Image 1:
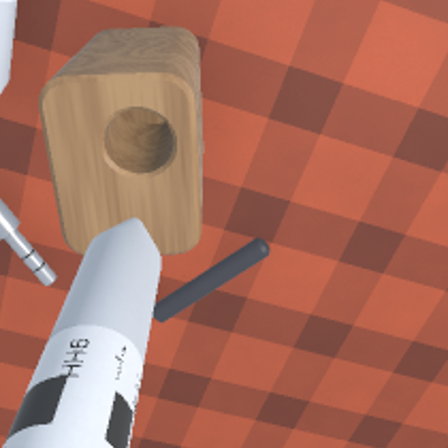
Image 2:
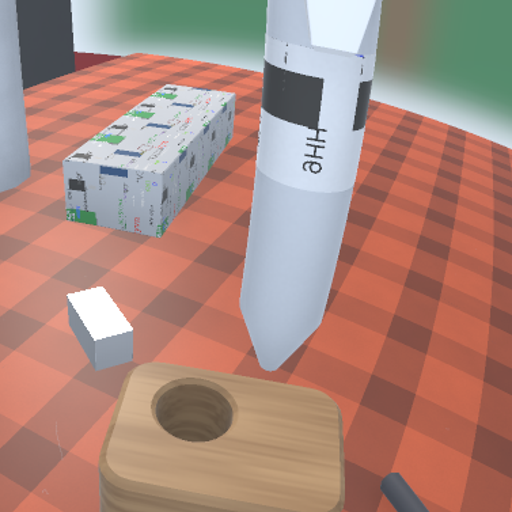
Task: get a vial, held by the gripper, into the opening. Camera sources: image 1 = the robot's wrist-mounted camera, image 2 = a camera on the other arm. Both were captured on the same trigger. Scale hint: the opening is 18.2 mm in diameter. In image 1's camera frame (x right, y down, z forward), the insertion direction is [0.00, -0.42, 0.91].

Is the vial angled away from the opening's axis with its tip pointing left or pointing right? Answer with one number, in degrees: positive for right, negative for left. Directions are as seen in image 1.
+2
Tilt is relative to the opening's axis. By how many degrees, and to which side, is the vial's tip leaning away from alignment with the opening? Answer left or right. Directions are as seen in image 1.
2 degrees, right
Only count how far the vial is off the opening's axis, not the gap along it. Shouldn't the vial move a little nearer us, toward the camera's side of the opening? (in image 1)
Yes
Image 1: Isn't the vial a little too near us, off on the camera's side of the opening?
No
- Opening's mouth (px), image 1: [138, 144]
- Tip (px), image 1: [134, 225]
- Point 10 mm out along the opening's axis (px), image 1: [133, 160]
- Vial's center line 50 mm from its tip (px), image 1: [82, 398]
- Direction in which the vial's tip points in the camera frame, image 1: [0.02, -0.41, 0.91]
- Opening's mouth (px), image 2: [195, 408]
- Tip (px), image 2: [268, 364]
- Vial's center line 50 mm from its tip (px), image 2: [311, 131]
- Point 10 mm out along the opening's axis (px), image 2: [199, 376]
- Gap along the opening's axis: 17 mm
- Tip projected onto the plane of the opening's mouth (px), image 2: [254, 419]
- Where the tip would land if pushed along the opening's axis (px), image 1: [142, 191]
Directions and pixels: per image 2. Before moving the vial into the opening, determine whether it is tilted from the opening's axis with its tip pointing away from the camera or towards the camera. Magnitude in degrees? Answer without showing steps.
Away, 1°
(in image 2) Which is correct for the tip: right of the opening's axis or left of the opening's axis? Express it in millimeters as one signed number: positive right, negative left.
+14
